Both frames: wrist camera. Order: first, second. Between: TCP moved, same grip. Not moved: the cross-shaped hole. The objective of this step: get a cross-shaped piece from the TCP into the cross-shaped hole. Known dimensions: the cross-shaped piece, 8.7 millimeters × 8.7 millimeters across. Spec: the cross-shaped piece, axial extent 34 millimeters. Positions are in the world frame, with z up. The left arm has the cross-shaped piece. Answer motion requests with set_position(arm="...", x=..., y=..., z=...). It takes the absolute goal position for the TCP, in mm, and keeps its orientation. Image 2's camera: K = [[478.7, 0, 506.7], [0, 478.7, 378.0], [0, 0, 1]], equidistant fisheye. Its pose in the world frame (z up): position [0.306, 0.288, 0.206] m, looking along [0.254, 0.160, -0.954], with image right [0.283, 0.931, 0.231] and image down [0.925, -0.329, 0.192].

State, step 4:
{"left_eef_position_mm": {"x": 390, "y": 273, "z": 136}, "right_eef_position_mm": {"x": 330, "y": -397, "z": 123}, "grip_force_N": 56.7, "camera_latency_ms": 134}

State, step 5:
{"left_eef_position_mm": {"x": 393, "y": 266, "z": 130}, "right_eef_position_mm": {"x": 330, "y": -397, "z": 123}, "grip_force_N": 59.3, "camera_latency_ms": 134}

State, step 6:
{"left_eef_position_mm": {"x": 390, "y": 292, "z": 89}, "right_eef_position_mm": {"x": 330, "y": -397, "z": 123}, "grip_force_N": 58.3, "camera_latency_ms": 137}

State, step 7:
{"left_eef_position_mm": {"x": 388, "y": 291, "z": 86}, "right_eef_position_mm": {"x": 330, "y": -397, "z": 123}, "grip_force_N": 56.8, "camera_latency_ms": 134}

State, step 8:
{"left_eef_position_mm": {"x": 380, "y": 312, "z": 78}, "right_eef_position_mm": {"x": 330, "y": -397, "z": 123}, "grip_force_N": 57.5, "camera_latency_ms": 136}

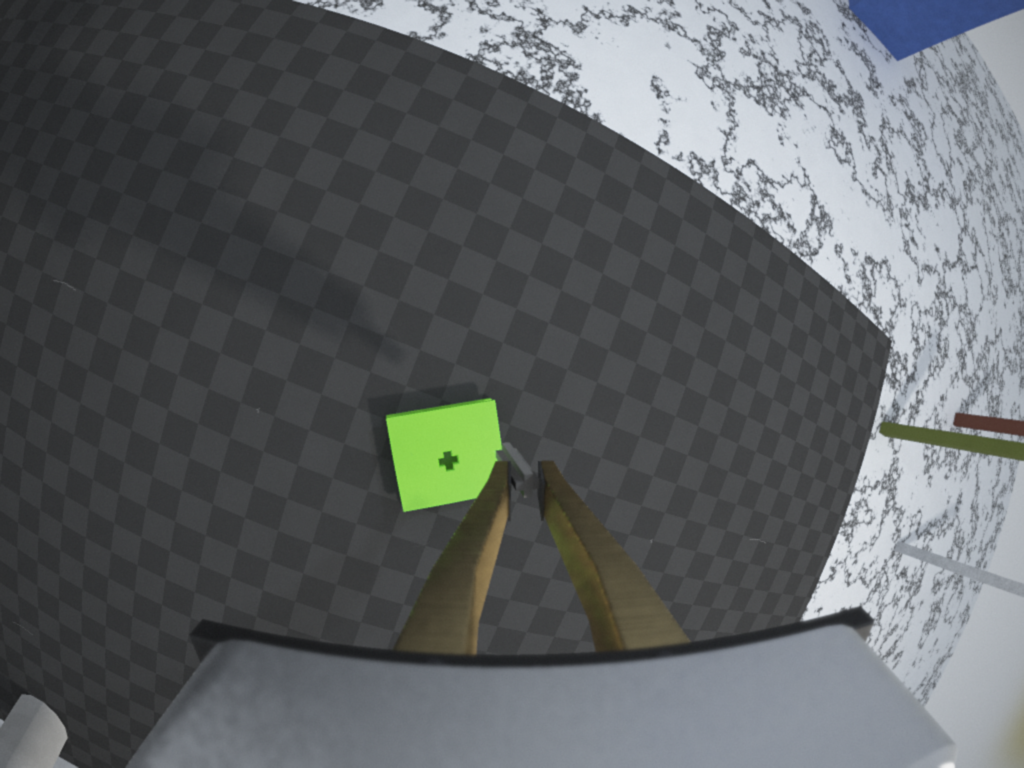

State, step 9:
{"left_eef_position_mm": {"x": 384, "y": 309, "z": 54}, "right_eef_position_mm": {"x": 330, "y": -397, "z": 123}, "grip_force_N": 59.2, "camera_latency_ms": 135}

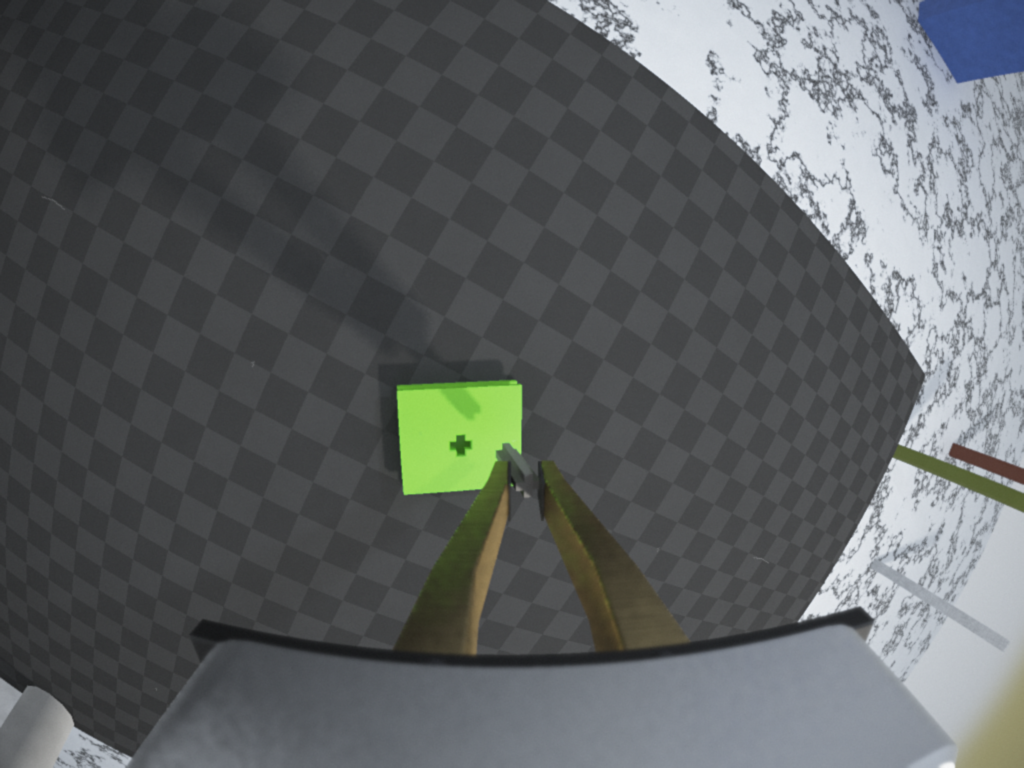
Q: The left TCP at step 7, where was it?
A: {"x": 388, "y": 291, "z": 86}
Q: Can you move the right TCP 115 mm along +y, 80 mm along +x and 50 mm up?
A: set_position(arm="right", x=410, y=-282, z=173)
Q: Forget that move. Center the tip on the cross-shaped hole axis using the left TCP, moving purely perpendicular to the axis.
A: set_position(arm="left", x=381, y=293, z=54)
